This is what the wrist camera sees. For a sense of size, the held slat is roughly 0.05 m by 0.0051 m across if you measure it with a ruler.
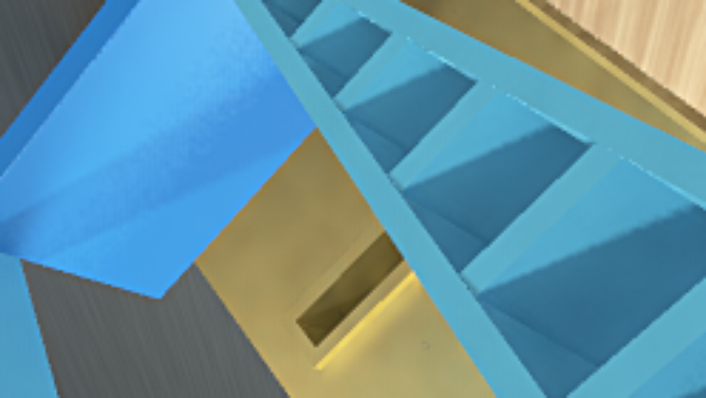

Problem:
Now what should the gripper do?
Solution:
It's lined up and straight, so slide it straight in.
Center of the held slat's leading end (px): [258, 169]
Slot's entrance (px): [410, 228]
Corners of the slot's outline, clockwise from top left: [513, 99], [541, 123], [315, 347], [295, 321]
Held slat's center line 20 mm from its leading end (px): [165, 132]
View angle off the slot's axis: 33.6 degrees
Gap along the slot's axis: 39 mm
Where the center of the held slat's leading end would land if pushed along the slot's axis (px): [410, 231]
